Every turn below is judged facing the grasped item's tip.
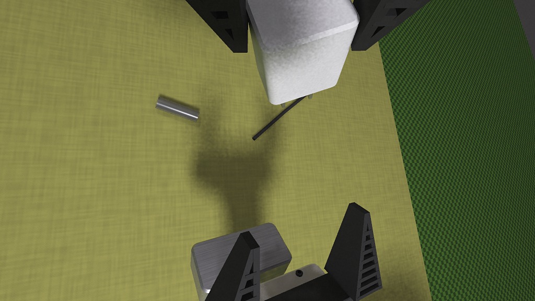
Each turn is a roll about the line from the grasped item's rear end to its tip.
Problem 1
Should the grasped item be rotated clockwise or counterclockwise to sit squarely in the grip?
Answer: counterclockwise
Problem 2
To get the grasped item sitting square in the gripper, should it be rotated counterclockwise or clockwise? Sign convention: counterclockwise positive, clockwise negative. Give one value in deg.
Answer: 17
